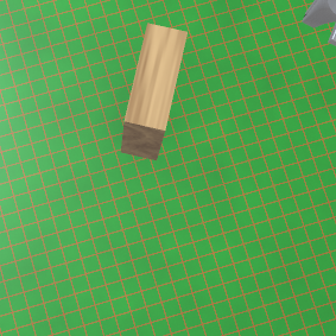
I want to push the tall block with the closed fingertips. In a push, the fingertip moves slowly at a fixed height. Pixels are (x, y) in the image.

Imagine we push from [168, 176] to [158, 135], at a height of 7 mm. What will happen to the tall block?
It slides, and turns clockwise by about 10° (seen from above).
